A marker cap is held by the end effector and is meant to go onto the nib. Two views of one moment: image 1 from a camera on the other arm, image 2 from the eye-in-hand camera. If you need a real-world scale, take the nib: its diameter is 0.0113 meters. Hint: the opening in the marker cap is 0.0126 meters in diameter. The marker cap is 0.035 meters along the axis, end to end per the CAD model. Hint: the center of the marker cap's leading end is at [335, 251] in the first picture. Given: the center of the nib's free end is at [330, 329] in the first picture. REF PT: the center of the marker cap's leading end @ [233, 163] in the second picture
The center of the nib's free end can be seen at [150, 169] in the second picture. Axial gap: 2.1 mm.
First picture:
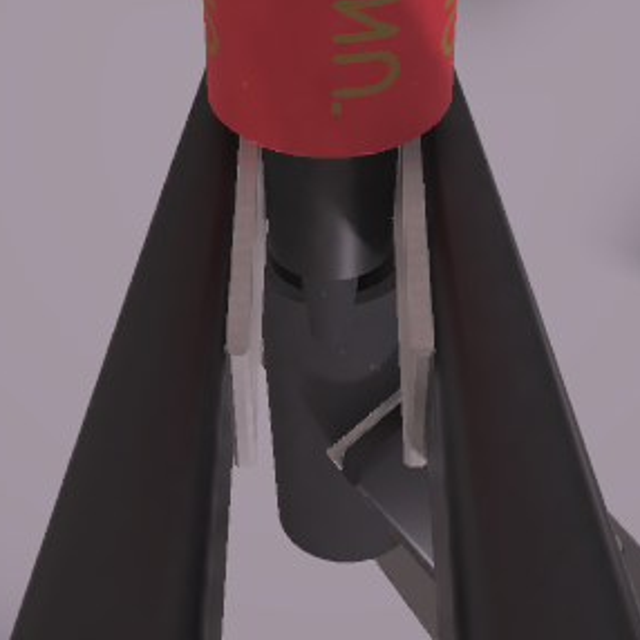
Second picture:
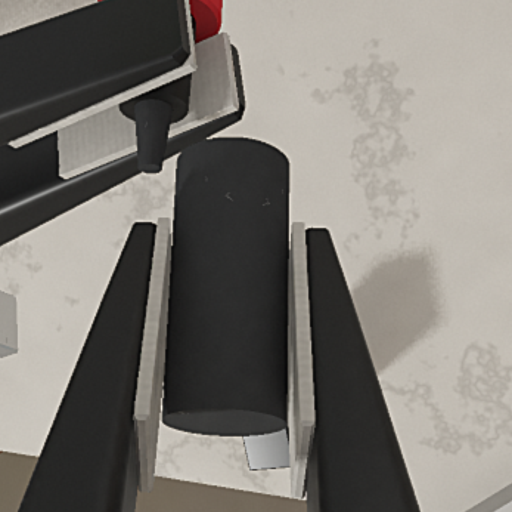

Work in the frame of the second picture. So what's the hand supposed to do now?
Swing the marker cap's rear end 3° further from the camera, pivoting on its leading end. Shift the marker cap 11.4 mm to the left and 7.7 mm further from the camera. Then guide it straight on.
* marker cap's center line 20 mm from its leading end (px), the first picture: [343, 404]
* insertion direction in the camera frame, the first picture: [0.00, -0.85, -0.53]
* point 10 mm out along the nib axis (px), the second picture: [146, 235]
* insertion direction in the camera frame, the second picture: [0.04, -0.95, 0.31]
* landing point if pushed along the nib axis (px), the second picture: [233, 149]
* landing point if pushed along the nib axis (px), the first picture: [335, 233]

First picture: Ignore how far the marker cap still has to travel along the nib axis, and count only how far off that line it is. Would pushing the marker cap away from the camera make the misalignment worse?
Yes
